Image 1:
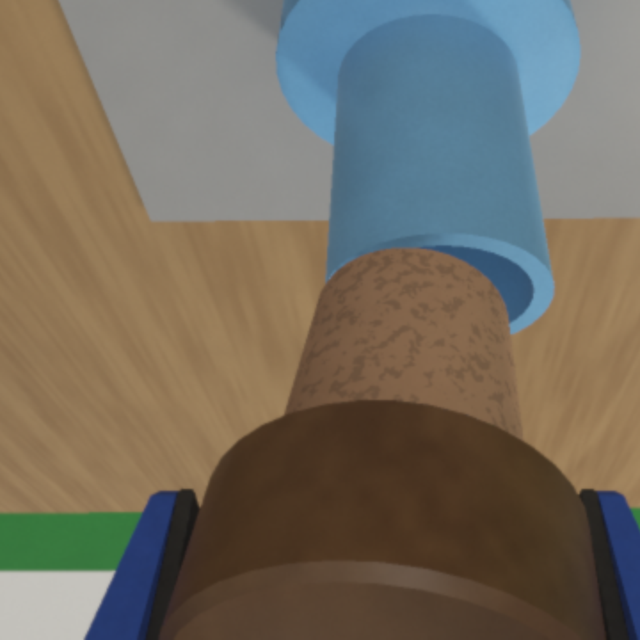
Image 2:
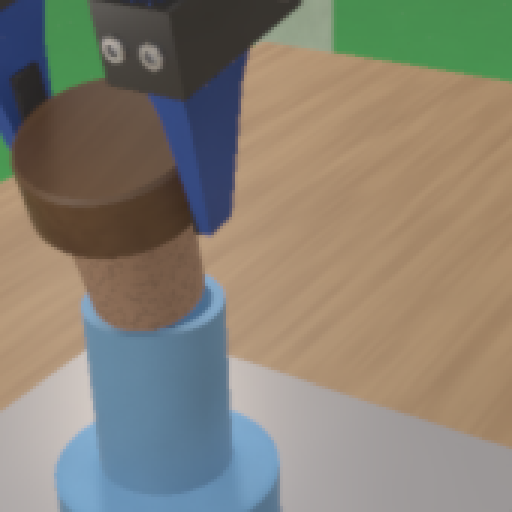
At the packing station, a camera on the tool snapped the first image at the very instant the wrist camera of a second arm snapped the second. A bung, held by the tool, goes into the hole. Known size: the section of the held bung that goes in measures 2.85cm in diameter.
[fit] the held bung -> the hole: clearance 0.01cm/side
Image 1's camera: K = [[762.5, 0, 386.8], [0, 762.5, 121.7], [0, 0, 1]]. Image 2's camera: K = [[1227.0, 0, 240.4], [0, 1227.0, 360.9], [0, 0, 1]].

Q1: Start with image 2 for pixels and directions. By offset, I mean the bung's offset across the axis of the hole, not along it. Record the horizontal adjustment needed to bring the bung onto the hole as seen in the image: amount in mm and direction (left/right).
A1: 1.0 mm right
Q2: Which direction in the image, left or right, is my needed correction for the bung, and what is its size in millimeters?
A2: Right, 1.0 mm
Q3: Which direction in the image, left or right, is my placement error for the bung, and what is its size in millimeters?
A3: Left, 1.0 mm
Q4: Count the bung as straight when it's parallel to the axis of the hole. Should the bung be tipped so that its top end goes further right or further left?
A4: right
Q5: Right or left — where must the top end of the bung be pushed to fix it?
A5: It must be pushed to the right.
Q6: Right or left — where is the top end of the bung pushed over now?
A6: It is pushed over to the left.
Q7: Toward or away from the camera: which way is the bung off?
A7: Toward the camera
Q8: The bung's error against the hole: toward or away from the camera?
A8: Toward
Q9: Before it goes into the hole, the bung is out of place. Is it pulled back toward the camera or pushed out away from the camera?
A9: Pulled back
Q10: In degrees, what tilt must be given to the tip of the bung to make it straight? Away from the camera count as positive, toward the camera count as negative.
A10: -17°
